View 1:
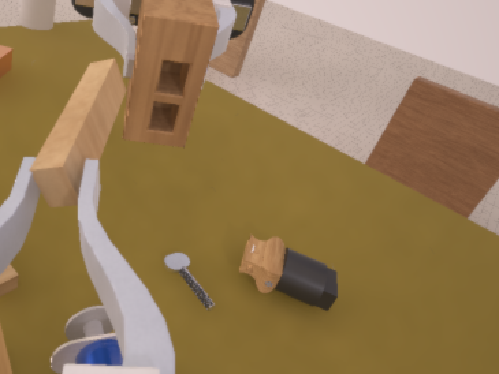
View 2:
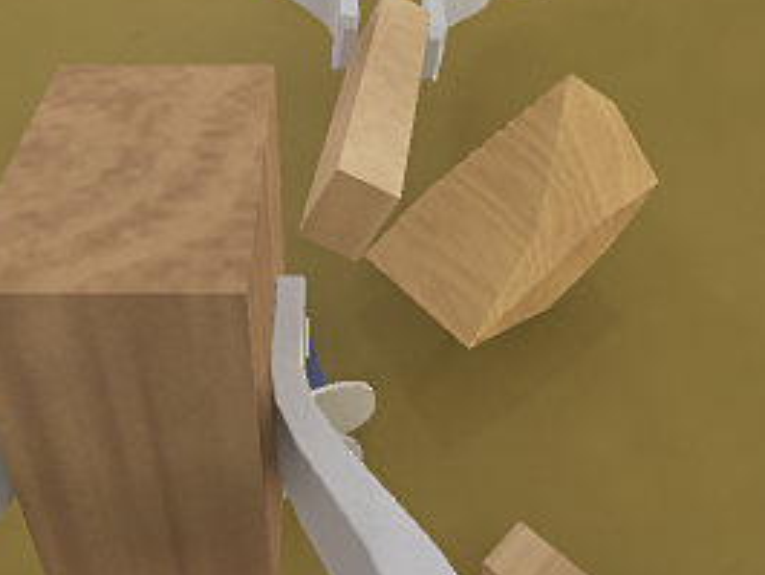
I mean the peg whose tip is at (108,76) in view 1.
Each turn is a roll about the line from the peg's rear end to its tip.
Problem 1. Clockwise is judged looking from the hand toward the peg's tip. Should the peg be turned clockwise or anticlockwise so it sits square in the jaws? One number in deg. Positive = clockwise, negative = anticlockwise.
18
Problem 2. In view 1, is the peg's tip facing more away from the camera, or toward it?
away
